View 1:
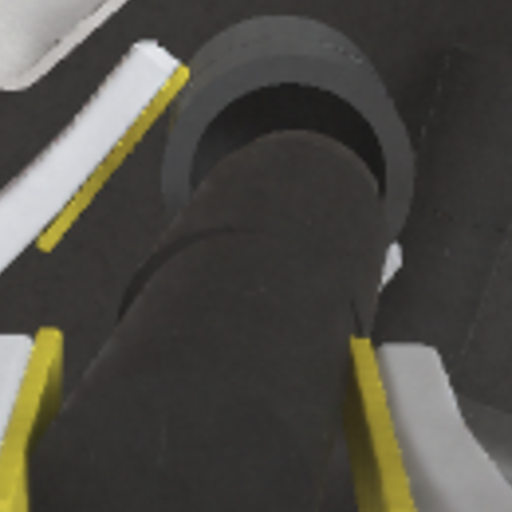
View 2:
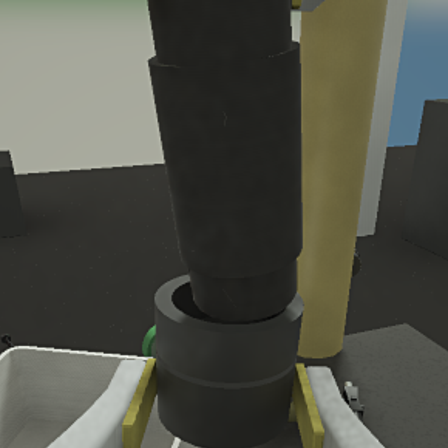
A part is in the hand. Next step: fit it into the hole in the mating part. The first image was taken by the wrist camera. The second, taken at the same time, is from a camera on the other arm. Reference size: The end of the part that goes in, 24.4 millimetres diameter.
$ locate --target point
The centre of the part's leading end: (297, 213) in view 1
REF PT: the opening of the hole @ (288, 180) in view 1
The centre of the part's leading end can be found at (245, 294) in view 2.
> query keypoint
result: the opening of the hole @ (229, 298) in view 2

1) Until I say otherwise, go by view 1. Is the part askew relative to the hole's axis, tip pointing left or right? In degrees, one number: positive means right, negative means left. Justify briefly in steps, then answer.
Tip at (297, 213)
50 mm back along its center line: (237, 350)
If it were straight, that would be at (322, 355)
The difference has a component of 83.7 px left
At about 9.4 px/mm, that's 83.7 / 9.4 = 8.9 mm
Its tail end leans asin(8.9 / 50) = 10° that way, so its tip points right
So: 10
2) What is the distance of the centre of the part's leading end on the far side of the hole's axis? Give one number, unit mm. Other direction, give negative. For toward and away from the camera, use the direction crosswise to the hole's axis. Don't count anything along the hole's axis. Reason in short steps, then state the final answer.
View 1: tip at (297, 213), hole at (288, 180)
View 2: tip at (245, 294), hole at (229, 298)
Let g be the gap along the axis, d the offset away from view 1's camera, and s the offset to the right in view 1
s ≈ 0.5 mm
In view 1 it looks 4.7 mm out along the axis: 0.28 g + 0.96 d = 4.7
In view 2 it looks 1.2 mm out along the axis: 0.91 g - 0.26 d + 0.31 s = 1.2
Solving: g = 2.4 mm, d = 4.2 mm
So: 4.2
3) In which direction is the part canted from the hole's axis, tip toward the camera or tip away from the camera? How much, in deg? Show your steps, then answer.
Tip at (297, 213)
50 mm back along its center line: (237, 350)
If it were straight, that would be at (322, 355)
The difference has a component of 16.3 px toward the camera
At about 8.63 px/mm, that's 16.3 / 8.63 = 1.9 mm
Its tail end leans asin(1.9 / 50) = 2° that way, so its tip points away from the camera
So: Away, 2°
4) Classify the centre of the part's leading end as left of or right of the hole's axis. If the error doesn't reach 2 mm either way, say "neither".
neither
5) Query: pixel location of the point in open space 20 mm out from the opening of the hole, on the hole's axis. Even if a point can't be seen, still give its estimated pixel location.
(295, 225)
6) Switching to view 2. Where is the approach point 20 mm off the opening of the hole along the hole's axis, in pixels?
(234, 214)
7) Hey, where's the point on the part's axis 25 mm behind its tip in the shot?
(235, 188)
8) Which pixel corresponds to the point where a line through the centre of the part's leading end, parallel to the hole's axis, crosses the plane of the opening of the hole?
(244, 303)
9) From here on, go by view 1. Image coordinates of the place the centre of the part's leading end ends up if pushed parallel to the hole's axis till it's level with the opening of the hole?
(296, 208)
